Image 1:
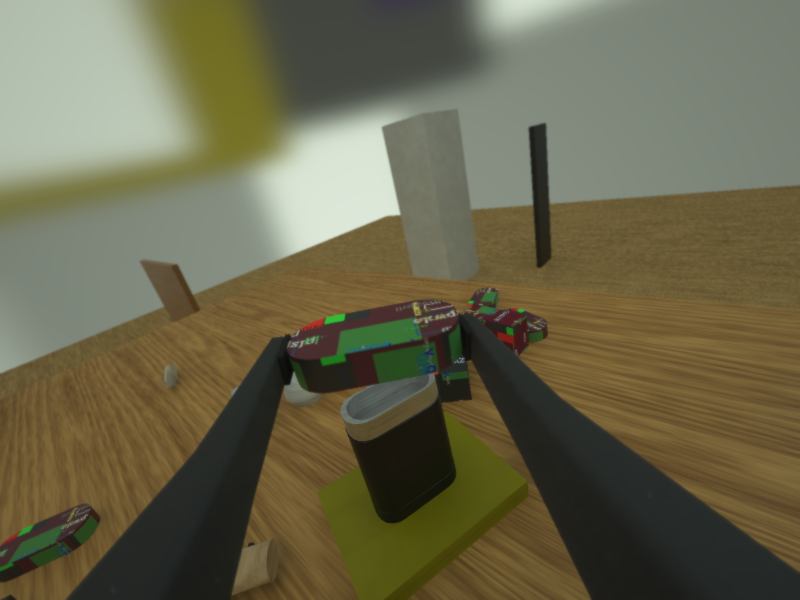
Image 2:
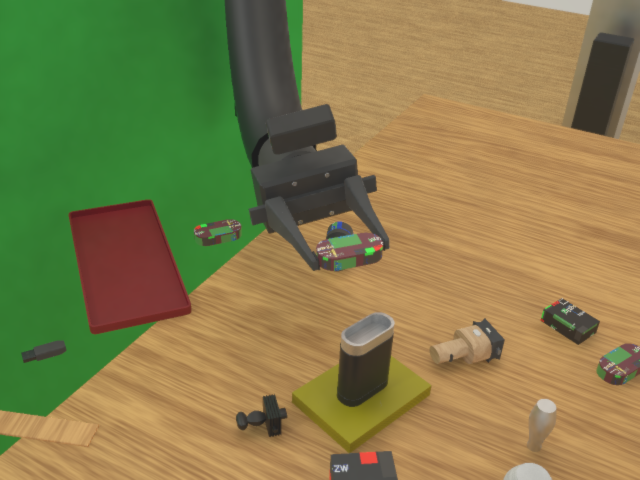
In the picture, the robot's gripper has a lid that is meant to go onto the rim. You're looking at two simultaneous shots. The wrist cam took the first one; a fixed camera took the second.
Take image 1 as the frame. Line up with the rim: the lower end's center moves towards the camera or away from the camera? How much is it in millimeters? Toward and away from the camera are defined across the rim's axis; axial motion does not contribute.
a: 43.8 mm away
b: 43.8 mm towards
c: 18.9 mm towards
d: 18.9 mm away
a

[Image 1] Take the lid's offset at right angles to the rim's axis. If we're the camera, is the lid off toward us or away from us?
toward us

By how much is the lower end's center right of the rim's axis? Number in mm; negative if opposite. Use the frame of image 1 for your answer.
0.4

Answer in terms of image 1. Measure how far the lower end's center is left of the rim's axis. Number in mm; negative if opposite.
-0.4

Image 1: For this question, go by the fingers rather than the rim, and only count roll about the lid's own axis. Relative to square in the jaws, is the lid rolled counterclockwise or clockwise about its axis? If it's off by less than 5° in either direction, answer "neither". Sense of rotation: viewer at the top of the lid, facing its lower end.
neither

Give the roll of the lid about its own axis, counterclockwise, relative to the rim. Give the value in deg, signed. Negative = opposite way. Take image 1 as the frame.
-25

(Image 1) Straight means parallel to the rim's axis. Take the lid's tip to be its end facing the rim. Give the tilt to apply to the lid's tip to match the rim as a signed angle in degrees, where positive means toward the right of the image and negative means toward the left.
+3°

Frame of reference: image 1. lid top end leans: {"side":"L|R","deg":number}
{"side":"R","deg":3}
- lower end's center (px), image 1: (380, 358)
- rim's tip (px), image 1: (388, 391)
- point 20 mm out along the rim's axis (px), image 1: (379, 361)
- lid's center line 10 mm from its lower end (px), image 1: (374, 334)
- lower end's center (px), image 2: (349, 257)
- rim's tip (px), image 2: (368, 328)
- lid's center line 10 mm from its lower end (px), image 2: (349, 248)
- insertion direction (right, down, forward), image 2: [-0.03, 0.82, 0.58]
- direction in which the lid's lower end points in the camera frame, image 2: [0.01, 0.81, 0.59]
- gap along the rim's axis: 48.6 mm
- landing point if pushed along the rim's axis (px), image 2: (346, 299)
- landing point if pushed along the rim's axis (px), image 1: (407, 453)
